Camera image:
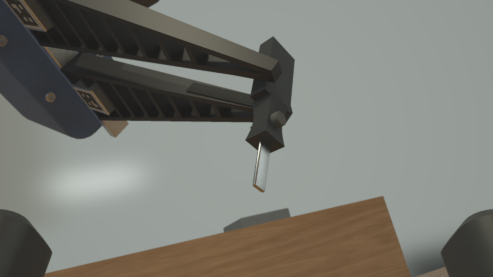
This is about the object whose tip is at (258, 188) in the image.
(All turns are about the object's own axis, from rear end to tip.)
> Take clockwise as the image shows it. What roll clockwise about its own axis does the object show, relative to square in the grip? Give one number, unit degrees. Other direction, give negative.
-26

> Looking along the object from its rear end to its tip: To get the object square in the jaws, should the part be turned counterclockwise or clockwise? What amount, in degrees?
counterclockwise, 26°
